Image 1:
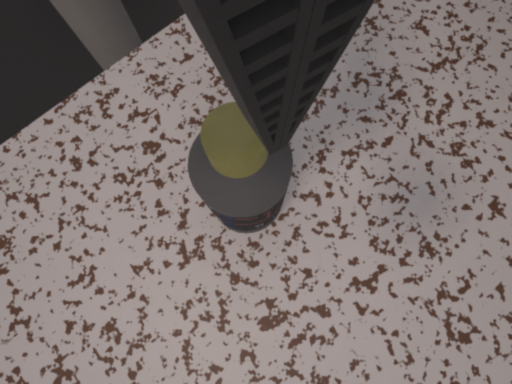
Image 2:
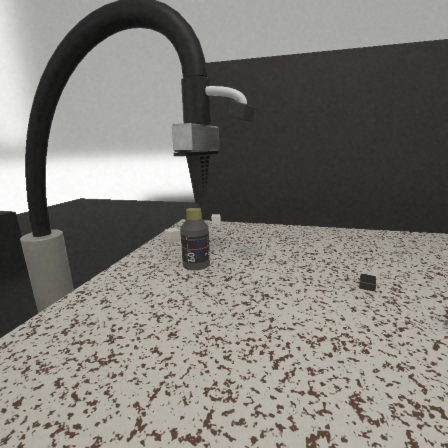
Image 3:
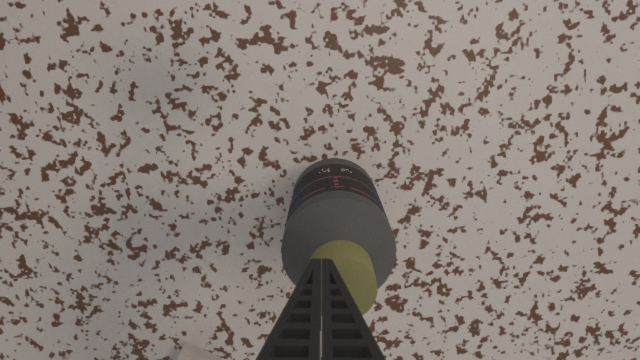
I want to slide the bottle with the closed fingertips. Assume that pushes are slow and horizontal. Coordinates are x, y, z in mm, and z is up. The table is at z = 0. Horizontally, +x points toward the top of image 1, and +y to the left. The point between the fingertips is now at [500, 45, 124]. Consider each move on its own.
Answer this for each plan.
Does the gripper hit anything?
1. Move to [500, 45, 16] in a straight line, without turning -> Yes.
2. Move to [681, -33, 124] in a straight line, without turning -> No.
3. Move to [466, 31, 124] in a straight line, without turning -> No.
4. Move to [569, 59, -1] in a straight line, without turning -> Yes.
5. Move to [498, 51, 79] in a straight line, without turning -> Yes.
